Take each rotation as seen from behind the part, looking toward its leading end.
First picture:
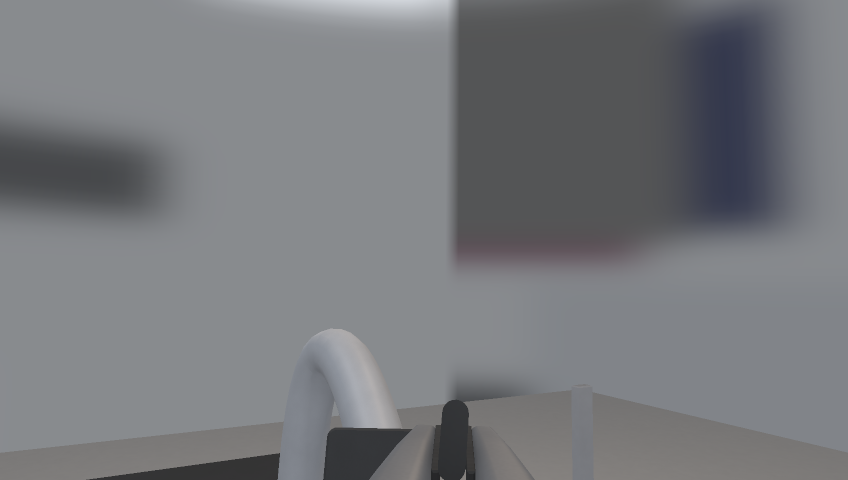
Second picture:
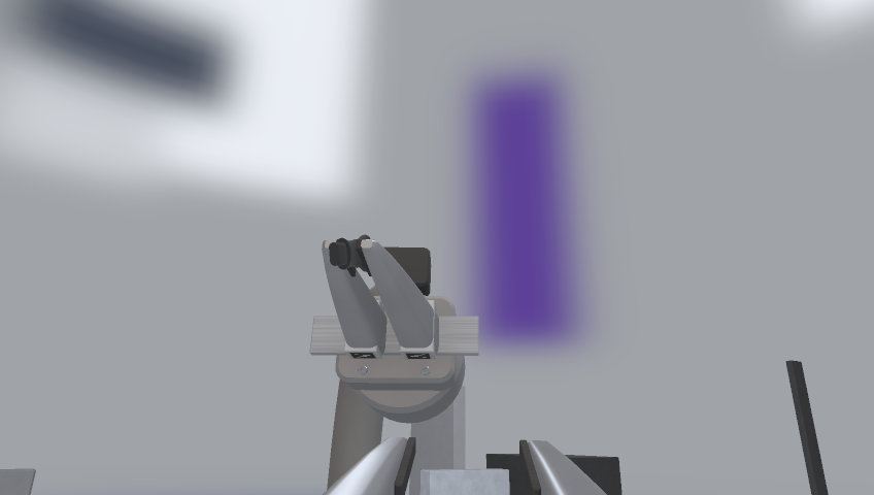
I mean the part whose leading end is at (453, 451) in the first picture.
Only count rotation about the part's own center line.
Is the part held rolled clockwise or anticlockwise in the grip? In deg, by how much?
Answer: 4° clockwise
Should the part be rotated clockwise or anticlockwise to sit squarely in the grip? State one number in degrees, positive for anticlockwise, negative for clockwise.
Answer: 4
